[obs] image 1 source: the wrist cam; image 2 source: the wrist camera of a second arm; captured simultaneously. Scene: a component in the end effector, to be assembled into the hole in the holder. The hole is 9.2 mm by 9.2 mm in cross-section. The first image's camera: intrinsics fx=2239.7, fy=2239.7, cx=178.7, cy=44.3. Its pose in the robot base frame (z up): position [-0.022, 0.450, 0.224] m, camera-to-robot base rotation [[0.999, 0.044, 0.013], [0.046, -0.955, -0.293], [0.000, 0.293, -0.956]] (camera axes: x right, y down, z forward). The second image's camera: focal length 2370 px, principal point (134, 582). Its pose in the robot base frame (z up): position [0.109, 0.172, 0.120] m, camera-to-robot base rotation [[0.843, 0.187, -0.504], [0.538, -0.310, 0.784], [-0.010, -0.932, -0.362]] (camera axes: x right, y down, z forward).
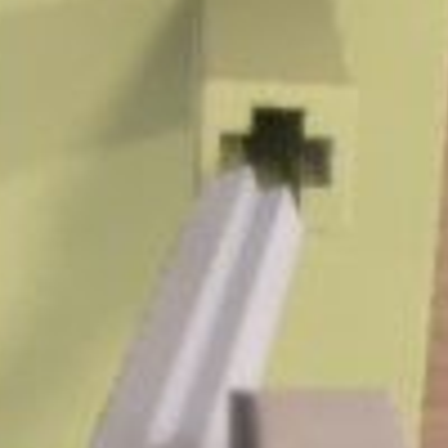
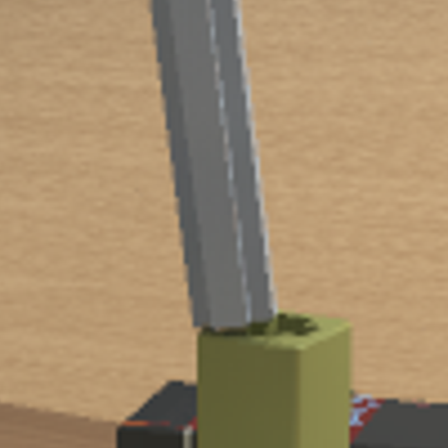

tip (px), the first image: (245, 218)
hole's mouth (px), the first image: (275, 160)
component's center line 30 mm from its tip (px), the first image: (190, 374)
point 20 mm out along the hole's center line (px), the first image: (286, 255)
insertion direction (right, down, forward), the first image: [0.00, -0.29, 0.96]
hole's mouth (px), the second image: (275, 325)
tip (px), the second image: (235, 322)
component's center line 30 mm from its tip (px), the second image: (199, 35)
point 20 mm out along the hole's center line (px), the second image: (277, 139)
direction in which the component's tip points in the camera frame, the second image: [0.14, 0.95, 0.28]
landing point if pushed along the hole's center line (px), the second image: (235, 332)
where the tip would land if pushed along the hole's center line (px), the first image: (245, 213)
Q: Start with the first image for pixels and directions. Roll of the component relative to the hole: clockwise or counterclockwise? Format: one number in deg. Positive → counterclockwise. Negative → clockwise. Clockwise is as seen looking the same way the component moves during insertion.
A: 23
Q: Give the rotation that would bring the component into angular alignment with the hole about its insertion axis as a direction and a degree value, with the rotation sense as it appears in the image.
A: clockwise 23 deg
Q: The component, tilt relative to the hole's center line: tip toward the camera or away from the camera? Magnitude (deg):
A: away, 2°
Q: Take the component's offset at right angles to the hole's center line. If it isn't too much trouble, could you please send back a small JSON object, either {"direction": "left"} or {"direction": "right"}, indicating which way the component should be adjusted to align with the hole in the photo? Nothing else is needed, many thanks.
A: {"direction": "right"}
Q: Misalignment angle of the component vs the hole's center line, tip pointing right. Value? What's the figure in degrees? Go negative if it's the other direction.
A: 9
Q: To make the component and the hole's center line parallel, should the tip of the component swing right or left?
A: left
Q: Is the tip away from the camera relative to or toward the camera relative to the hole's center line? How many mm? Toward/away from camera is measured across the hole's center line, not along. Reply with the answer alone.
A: away, 4.3 mm
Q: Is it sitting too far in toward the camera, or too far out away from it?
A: Too far out away from it
